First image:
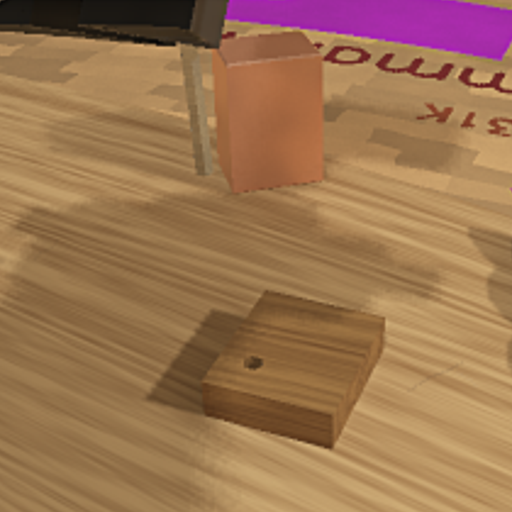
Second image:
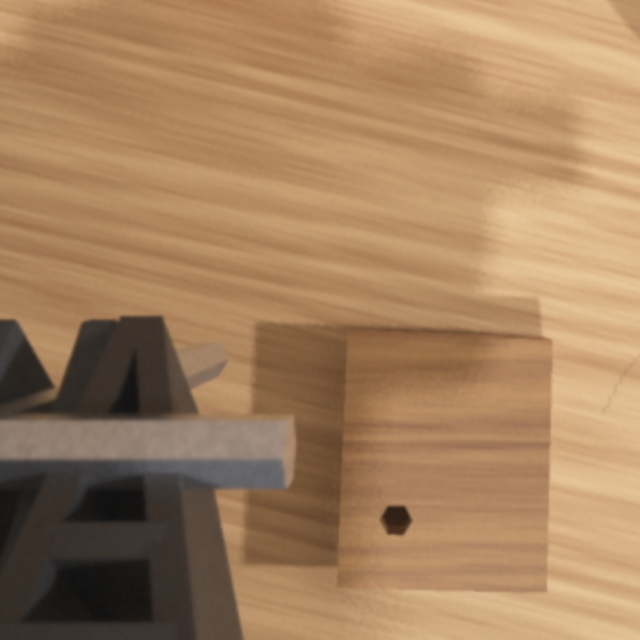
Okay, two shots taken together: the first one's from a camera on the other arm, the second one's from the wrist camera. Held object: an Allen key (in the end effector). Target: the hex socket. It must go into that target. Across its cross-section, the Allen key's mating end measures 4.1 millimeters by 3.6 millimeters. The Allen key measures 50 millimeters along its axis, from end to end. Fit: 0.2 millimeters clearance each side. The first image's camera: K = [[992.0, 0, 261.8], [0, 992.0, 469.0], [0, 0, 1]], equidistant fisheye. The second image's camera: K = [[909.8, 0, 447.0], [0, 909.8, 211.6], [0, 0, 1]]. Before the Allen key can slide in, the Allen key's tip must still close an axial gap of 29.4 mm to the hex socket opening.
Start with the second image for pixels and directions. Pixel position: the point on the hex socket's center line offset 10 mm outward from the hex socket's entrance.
(394, 539)
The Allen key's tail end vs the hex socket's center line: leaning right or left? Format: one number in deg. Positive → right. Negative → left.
-2
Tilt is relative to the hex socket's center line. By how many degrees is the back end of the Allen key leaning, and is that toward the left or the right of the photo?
2°, toward the left.
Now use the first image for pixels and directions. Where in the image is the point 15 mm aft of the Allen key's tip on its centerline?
(197, 110)
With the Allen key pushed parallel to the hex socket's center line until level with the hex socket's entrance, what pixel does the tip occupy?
(212, 283)
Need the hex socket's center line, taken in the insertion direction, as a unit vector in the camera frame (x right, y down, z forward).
[0.03, 0.70, 0.72]
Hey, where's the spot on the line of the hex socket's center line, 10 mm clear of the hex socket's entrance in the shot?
(251, 325)
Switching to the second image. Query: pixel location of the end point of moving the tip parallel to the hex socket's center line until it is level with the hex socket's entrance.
(257, 343)
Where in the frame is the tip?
(210, 358)
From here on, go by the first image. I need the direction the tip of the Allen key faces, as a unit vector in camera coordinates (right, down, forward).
[0.08, 0.68, 0.73]
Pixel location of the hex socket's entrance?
(253, 363)
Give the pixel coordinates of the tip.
(204, 172)
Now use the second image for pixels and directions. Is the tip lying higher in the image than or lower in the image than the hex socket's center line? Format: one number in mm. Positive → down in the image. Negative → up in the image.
-24.0
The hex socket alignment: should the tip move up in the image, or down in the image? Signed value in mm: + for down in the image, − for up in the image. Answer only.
24.0
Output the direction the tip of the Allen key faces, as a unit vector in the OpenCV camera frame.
[0.00, 0.06, 1.00]
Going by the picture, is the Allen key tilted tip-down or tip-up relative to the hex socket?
tip-up
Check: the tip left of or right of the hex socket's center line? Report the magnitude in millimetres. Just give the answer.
19.3 mm left
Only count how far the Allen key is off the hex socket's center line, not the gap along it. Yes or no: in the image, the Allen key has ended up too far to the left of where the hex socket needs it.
Yes
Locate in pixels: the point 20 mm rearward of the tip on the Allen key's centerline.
(148, 383)
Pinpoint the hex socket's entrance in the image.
(395, 520)
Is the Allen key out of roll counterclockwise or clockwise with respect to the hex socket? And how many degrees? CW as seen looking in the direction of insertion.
2 degrees counterclockwise
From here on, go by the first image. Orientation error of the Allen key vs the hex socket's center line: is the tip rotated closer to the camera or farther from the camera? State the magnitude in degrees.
1 degree farther
